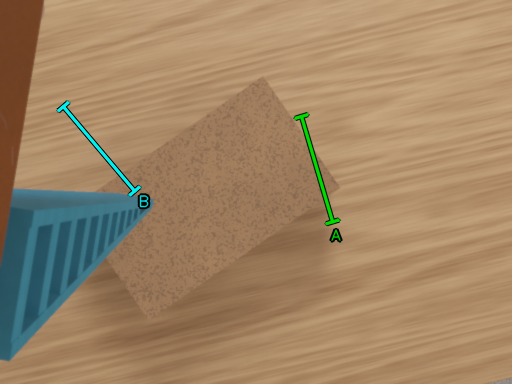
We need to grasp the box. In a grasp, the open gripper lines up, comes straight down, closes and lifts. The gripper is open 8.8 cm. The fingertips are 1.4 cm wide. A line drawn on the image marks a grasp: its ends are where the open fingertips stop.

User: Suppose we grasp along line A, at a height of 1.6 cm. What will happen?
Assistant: It slips out as the fingers close.
